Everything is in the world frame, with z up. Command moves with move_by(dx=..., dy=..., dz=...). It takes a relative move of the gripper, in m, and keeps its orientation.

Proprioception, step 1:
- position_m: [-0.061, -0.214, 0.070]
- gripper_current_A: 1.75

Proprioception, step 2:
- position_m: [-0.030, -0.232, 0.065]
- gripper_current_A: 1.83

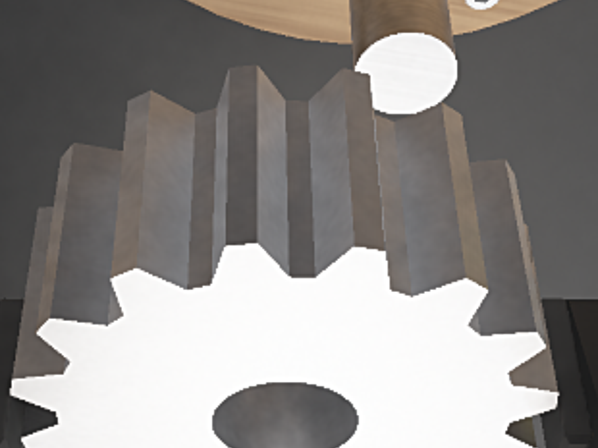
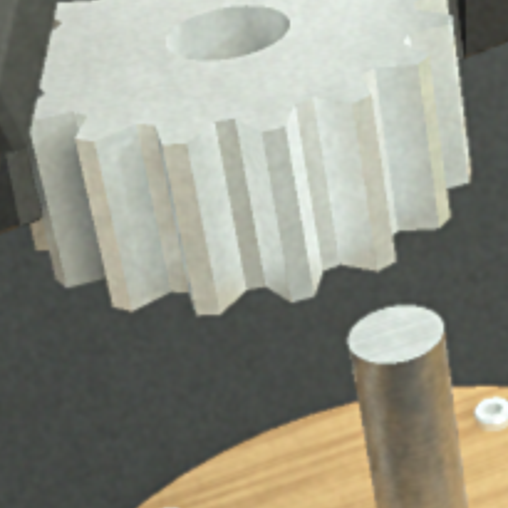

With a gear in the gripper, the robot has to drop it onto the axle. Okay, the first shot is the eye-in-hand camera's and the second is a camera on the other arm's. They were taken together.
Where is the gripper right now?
[-0.030, -0.232, 0.065]

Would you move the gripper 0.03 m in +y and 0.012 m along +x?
move_by(dx=0.012, dy=0.030, dz=0.000)

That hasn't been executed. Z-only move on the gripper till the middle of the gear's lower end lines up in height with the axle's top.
move_by(dx=0.000, dy=0.000, dz=-0.024)
